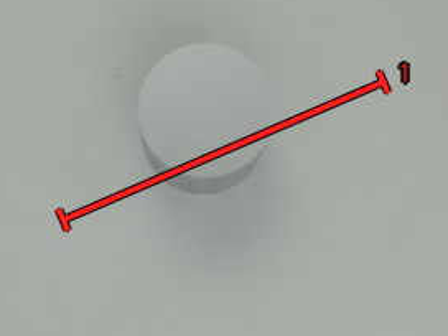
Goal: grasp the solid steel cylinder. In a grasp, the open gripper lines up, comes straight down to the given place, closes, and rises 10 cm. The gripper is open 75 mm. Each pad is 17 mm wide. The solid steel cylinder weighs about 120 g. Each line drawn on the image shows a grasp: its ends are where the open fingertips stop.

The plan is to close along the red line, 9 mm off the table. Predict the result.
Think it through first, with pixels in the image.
Open fingertips: [63, 219] and [383, 82]
Way in: clear.
The fingers overlap it by 16 mm from their tips.
Width at the pads: 27 mm
Once gripped, the pads press on it head-on.
Weight: about 120 g
Center of mass: [204, 122], 7 mm horizontally from the middle of where it's gripped
The pads can hold that.
Answer: It's held firmly, and lifts cleanly.
